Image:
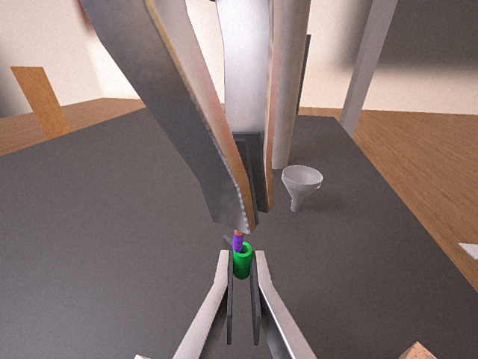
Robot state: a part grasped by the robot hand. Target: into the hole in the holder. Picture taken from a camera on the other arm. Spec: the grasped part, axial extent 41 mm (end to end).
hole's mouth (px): (242, 248)
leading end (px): (237, 250)
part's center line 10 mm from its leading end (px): (238, 239)
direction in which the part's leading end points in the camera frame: [-0.06, 0.84, 0.54]
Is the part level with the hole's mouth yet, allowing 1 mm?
yes
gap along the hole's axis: 0.2 mm
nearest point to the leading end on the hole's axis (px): (242, 248)
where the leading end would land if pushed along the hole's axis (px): (237, 250)
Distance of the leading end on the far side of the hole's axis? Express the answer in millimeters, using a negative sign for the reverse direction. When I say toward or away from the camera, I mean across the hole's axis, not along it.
-1.5
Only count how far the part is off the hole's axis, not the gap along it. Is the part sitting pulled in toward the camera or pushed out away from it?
Pulled in toward the camera, 1.5 mm.
